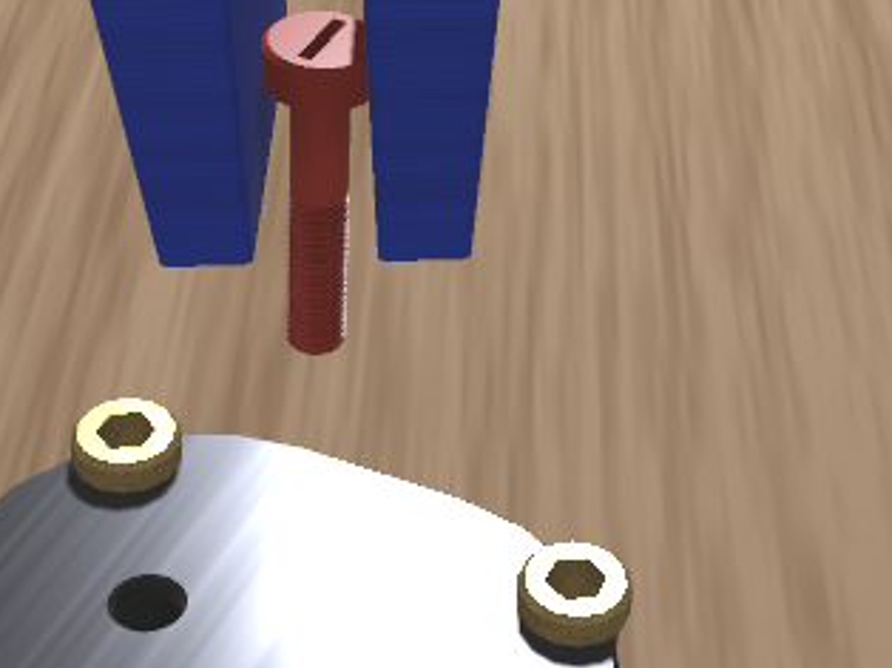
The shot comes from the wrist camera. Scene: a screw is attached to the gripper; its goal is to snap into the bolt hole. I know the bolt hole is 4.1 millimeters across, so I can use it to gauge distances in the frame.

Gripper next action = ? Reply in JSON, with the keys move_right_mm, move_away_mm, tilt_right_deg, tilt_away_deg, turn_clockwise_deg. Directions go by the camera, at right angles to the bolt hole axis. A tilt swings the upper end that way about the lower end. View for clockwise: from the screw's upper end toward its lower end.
{"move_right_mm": -9.3, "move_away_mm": -0.1, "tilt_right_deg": -1, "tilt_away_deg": 0, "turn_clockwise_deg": 0}
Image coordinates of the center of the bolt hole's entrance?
[147, 602]
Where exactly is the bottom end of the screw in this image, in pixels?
[315, 338]
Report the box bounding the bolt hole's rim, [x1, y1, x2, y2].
[110, 576, 183, 629]
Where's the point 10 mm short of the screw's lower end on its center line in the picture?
[319, 180]
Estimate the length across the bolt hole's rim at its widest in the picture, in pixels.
74
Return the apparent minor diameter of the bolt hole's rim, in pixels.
52
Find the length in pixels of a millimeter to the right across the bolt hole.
18.1
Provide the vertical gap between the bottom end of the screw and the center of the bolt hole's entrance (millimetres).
18.7
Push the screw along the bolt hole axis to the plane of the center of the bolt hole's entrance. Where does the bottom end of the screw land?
[313, 592]
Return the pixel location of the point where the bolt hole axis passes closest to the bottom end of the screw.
[132, 345]
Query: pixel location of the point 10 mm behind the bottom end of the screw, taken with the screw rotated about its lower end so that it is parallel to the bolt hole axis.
[316, 180]
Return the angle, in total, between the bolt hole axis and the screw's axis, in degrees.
1
